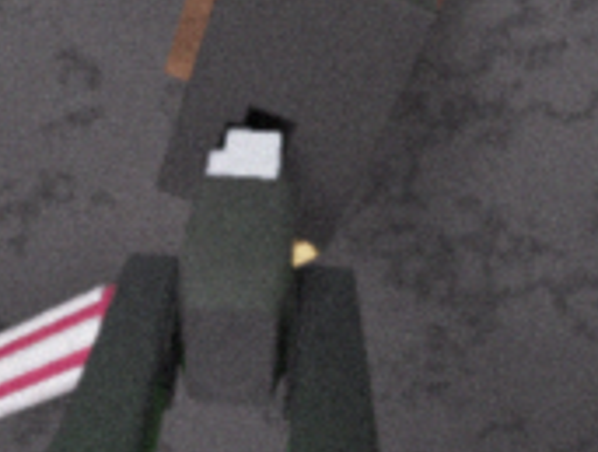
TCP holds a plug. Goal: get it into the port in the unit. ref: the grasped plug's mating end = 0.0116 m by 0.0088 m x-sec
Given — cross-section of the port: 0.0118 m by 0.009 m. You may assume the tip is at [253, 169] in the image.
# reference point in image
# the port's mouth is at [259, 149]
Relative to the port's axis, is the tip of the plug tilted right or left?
Left

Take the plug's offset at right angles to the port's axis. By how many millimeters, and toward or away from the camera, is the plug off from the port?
0.9 mm away from the camera.

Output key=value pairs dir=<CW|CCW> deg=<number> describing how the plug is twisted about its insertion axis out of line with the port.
dir=CCW deg=16

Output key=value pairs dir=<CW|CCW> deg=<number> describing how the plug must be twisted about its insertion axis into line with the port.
dir=CW deg=16
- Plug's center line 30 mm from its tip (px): [234, 321]
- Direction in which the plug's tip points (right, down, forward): [0.10, -0.60, 0.79]
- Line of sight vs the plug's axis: 33 deg
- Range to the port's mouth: 11.7 cm
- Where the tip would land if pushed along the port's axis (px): [257, 154]
